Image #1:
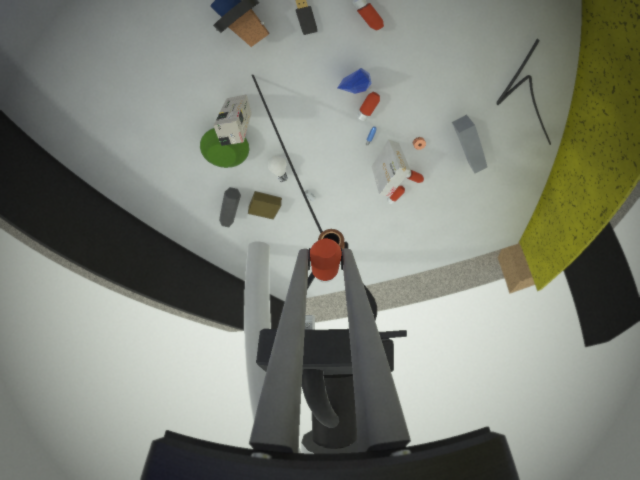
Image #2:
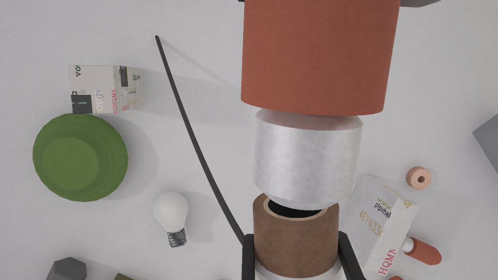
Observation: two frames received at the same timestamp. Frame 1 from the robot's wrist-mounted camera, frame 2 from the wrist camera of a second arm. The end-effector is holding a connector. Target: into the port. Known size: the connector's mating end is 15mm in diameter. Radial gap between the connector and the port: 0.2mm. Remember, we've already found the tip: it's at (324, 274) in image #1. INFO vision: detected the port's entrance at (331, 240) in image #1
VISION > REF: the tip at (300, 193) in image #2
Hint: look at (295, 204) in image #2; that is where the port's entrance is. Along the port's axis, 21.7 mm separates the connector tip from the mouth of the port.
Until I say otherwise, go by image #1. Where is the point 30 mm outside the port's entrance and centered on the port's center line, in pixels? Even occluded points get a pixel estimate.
(329, 224)
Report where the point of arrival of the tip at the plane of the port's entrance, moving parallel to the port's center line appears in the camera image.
(326, 282)
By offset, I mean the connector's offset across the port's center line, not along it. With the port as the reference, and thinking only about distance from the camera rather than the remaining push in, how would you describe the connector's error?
Closer to the camera than the target
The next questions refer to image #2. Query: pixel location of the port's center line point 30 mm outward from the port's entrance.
(295, 98)
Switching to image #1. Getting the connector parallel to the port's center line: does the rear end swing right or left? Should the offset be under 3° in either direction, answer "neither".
left
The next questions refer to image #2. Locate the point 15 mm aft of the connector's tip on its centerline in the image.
(310, 94)
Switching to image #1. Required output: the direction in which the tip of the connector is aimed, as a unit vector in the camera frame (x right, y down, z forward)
[0.01, 0.44, 0.90]
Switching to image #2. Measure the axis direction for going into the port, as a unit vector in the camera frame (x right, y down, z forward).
[0.04, 0.96, 0.28]
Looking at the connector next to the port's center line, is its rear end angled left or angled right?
right
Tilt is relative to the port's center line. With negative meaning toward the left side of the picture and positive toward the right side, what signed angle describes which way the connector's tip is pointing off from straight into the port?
-5°
